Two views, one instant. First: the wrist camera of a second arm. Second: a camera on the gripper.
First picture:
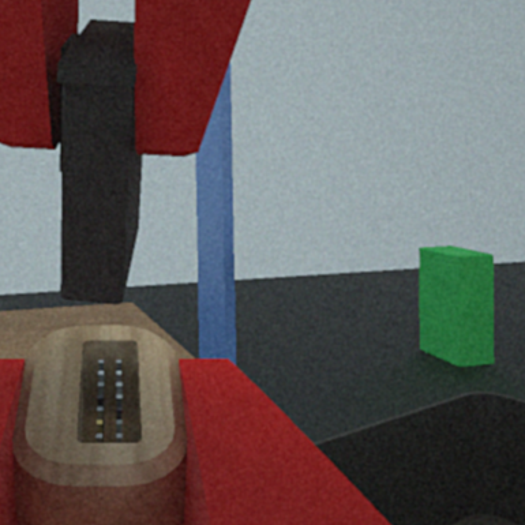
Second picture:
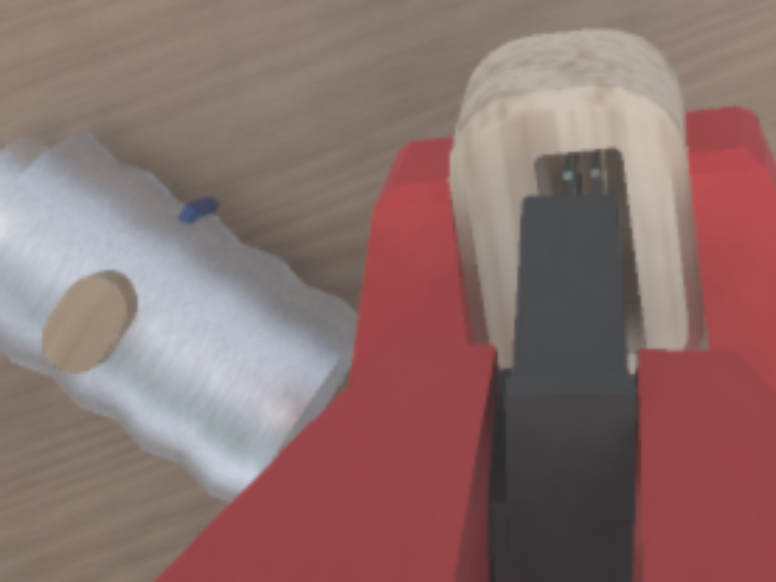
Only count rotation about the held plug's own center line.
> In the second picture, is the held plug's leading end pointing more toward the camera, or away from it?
Away
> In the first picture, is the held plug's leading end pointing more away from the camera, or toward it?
Away
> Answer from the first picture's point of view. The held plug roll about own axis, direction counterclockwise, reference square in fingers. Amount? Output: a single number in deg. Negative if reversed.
1
